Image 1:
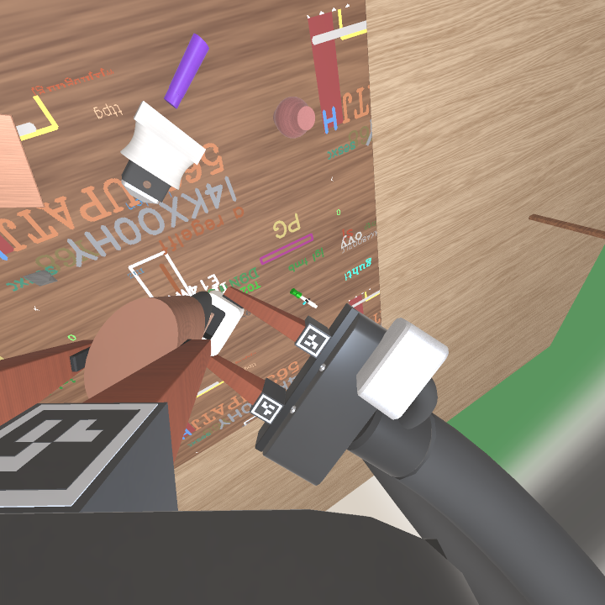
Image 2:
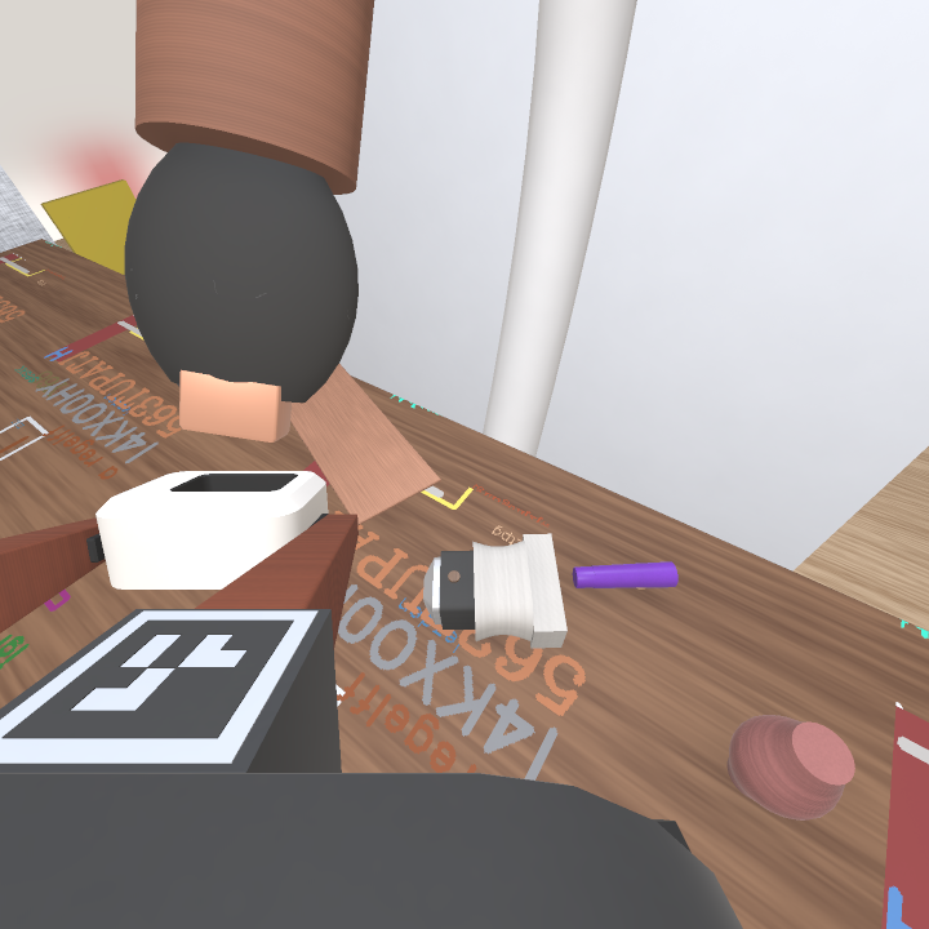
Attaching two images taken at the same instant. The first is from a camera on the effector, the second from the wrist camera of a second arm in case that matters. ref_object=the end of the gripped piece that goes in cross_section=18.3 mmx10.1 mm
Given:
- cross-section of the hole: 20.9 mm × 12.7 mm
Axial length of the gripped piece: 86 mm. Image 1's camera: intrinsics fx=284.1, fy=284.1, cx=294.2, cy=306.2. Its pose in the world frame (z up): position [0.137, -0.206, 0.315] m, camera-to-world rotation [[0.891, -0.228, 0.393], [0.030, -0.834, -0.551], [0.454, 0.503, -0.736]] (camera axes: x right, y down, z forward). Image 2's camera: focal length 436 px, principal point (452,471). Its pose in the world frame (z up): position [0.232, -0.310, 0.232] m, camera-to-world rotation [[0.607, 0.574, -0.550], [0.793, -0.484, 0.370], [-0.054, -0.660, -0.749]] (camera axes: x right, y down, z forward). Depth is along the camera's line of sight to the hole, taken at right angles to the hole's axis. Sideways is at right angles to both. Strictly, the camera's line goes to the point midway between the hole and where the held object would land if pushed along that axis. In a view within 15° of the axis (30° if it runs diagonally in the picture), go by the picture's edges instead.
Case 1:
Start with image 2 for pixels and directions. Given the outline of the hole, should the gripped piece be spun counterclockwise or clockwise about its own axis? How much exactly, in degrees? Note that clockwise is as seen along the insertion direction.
clockwise, 4°
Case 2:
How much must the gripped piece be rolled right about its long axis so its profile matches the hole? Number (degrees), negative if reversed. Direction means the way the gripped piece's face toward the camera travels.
-4
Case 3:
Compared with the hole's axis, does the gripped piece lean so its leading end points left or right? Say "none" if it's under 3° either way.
left
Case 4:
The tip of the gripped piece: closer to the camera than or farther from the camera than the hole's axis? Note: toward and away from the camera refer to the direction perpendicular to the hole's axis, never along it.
farther
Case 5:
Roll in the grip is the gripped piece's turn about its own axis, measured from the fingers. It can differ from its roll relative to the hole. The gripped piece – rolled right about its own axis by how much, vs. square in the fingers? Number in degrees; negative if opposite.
-28
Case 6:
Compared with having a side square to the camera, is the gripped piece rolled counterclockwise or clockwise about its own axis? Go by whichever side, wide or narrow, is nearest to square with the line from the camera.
clockwise
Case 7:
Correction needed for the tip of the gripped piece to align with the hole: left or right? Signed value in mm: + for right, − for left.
-1.1
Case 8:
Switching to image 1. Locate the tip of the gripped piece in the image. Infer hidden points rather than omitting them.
(199,323)
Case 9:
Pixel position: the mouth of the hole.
(208,321)
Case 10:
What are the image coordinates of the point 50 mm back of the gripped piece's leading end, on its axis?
(171,336)
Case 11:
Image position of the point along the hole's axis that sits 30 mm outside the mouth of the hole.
(192,336)
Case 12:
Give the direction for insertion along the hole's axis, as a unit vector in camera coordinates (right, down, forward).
[-0.02, -0.20, 0.98]
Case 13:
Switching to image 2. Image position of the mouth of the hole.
(237,482)
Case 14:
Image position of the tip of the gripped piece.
(237,431)
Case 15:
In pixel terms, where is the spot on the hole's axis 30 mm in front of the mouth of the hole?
(218,329)
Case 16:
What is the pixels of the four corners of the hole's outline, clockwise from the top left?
(167,491), (204,474), (298,474), (276,491)
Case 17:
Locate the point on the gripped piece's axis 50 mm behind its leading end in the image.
(252,159)
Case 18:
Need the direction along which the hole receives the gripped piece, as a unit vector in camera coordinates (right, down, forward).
[0.00, 0.97, 0.25]
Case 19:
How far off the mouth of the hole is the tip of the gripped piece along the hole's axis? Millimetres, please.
10.0 mm
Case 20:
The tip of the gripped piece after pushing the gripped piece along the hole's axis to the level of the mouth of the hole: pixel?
(243,478)
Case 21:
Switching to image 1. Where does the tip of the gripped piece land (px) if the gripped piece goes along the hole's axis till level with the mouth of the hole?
(204,319)
